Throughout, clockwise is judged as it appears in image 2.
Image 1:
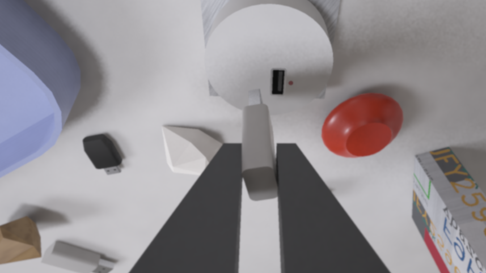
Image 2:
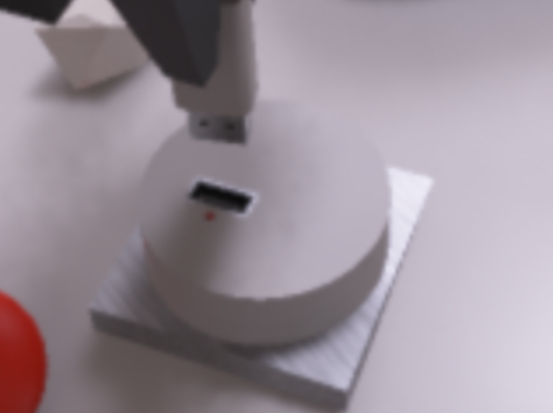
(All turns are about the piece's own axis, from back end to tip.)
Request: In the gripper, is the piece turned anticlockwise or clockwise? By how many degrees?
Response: 10° anticlockwise
